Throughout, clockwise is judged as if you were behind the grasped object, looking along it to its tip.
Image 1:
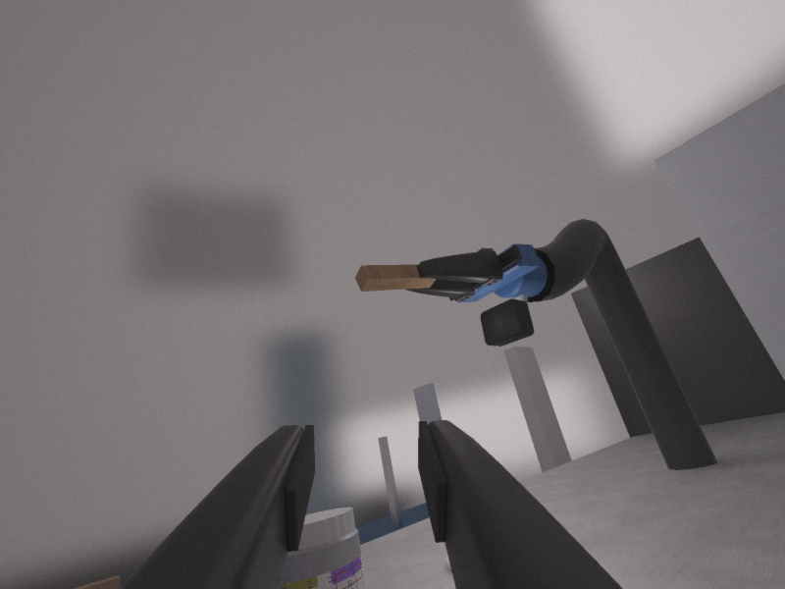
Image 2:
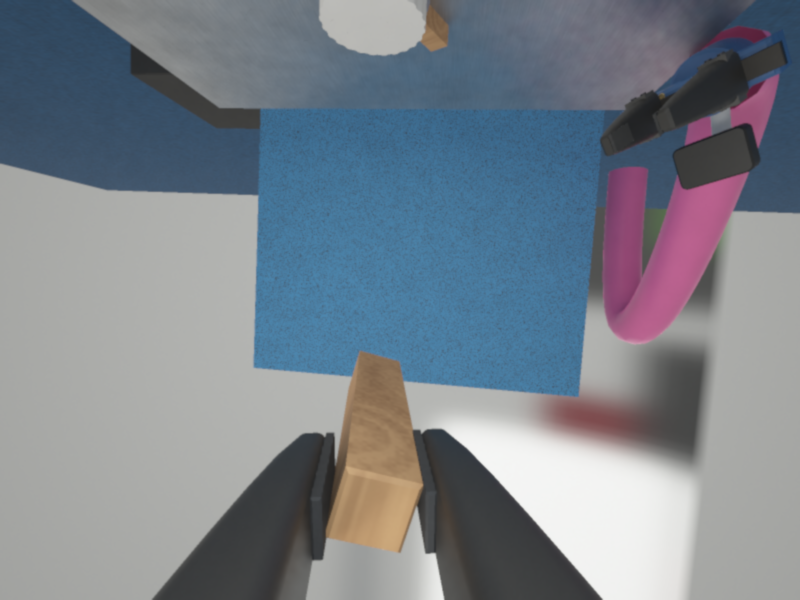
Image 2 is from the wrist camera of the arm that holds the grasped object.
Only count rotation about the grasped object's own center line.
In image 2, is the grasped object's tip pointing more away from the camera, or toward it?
Away

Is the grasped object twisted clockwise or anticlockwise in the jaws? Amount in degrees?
17 degrees clockwise

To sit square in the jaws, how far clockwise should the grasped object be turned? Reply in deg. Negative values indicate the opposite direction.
-17
